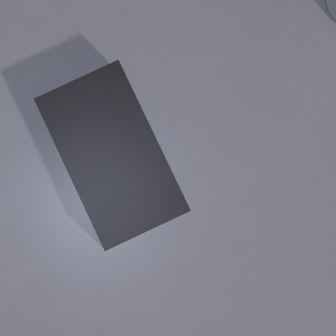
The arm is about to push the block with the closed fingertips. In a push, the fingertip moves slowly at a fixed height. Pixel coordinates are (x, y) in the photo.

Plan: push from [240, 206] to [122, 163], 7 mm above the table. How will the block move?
It slides, and turns clockwise by about 25° (seen from above).
